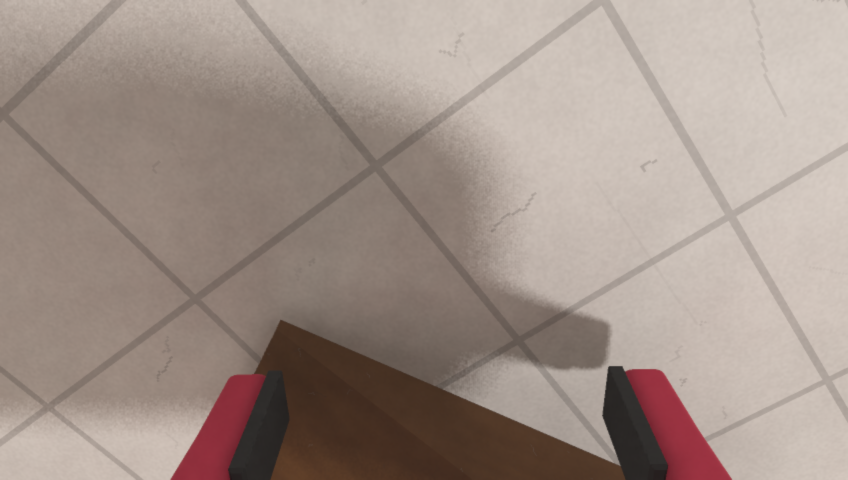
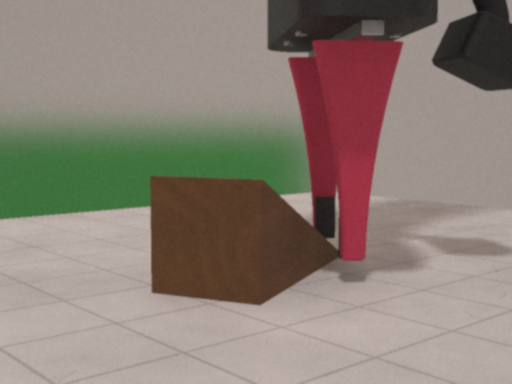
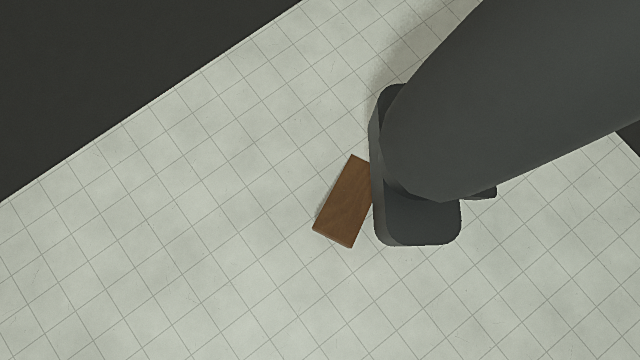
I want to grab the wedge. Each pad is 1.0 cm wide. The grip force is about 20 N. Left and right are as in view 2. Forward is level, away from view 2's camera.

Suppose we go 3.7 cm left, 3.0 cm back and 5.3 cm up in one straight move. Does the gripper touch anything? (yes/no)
no
